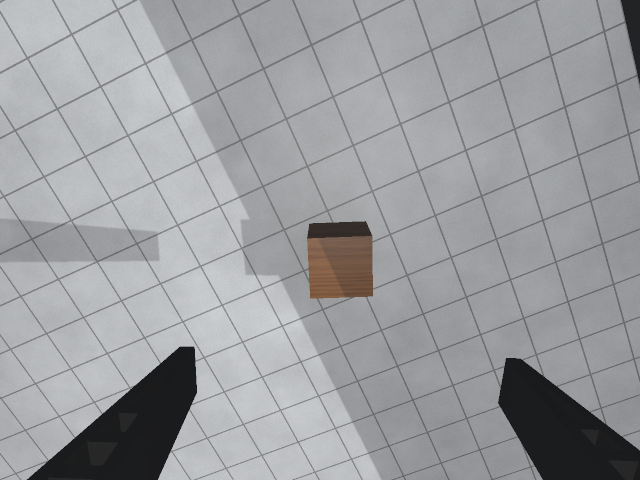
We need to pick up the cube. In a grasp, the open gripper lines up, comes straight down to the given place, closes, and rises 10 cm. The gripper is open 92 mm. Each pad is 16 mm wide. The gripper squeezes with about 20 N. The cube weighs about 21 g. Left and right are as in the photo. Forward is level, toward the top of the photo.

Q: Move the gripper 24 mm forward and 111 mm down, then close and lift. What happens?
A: It's held firmly, and lifts cleanly.

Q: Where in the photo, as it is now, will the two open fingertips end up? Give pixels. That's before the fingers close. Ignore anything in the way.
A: (254, 214) and (422, 220)

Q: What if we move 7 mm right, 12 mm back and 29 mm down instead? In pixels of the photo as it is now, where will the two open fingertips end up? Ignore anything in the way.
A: (241, 353) and (485, 362)

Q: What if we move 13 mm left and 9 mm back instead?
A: (155, 396) and (455, 407)

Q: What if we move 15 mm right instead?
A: (246, 370) and (552, 381)

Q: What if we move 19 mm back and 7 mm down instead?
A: (206, 408) and (483, 418)

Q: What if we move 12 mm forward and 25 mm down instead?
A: (214, 298) and (475, 308)

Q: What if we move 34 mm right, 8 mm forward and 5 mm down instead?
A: (309, 339) and (610, 350)

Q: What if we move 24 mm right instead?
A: (276, 370) and (582, 381)
